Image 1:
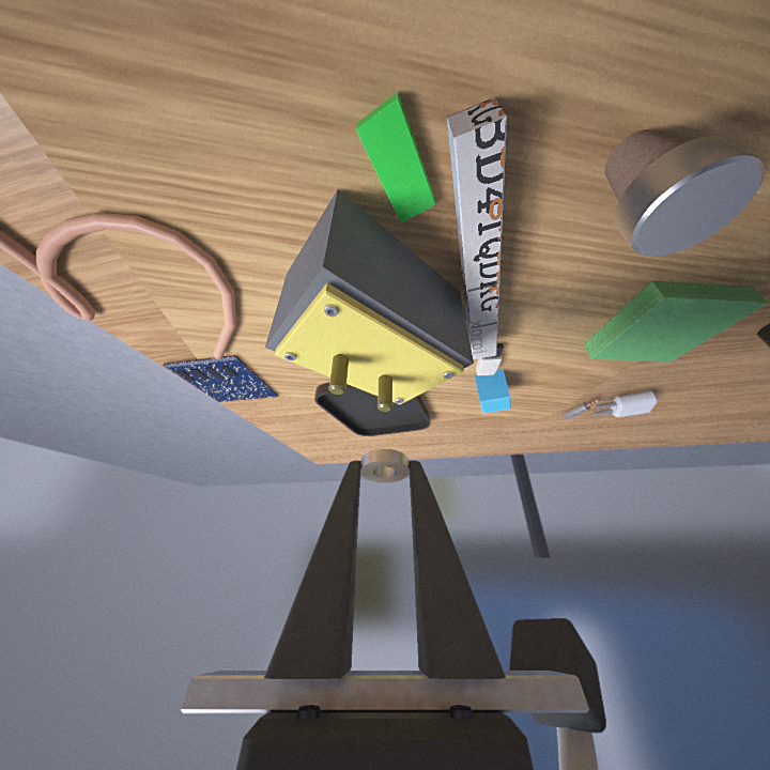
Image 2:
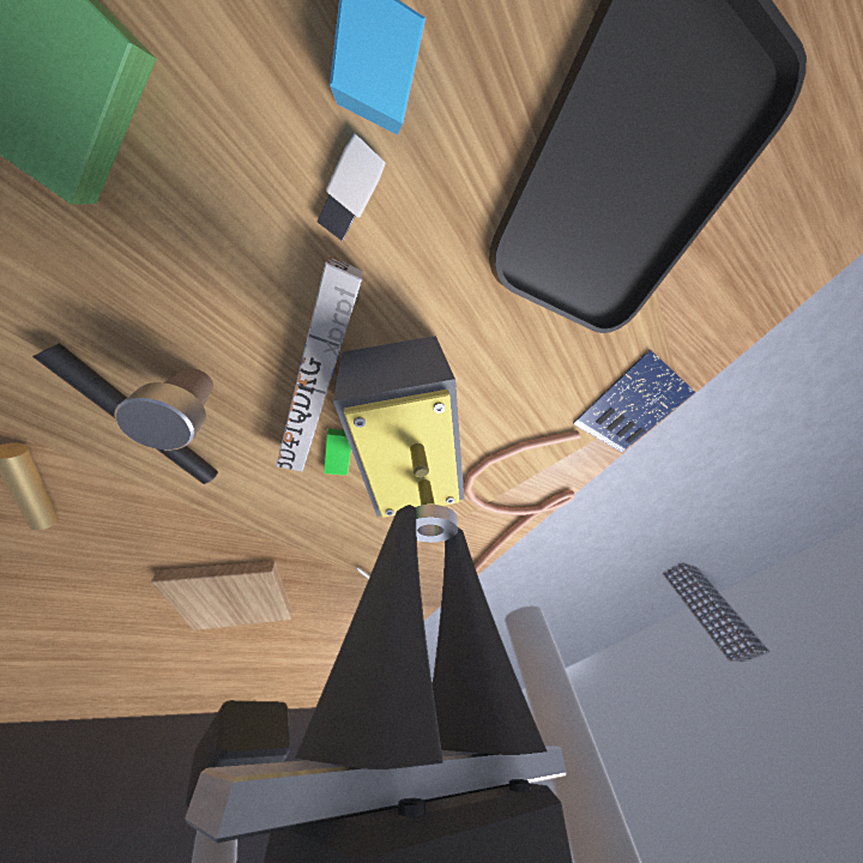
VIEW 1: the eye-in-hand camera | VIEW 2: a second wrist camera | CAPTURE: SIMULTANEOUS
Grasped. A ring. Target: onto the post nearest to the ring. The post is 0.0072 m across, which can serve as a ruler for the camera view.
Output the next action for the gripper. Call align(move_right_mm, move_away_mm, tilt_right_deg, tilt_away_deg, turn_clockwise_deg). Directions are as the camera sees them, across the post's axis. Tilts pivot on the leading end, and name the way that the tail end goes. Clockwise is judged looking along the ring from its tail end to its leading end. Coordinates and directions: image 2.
align(-0.5, 0.4, 10, -8, 0)
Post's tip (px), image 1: [385, 409]
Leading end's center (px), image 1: [385, 460]
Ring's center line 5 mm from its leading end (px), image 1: [385, 471]
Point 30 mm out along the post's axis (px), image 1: [384, 475]
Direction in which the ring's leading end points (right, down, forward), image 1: [0.00, -0.73, 0.68]
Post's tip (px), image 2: [421, 473]
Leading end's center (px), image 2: [430, 517]
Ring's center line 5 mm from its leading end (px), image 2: [430, 529]
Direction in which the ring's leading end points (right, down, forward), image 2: [0.00, -0.73, 0.68]
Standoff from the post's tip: 23.9 mm
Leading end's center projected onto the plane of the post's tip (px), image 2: [422, 472]
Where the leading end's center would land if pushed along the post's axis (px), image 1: [385, 409]
